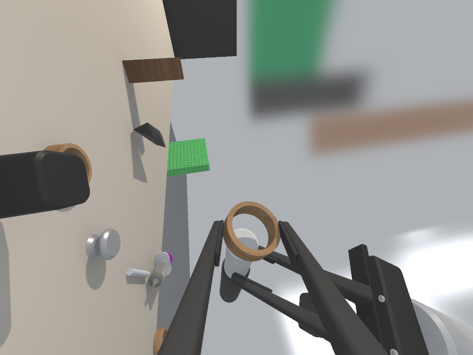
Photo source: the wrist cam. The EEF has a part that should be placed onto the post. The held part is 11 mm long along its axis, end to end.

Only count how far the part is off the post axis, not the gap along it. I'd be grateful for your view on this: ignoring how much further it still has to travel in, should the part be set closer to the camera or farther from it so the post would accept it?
closer

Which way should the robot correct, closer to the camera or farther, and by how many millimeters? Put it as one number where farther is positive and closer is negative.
-2.1 mm

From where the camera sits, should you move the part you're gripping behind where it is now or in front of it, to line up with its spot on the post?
In front

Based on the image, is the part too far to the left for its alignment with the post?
No

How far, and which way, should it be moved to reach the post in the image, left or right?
1.6 mm left

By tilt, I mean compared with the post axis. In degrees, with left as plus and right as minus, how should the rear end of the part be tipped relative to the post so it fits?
+12°

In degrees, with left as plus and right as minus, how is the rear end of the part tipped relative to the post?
-12°
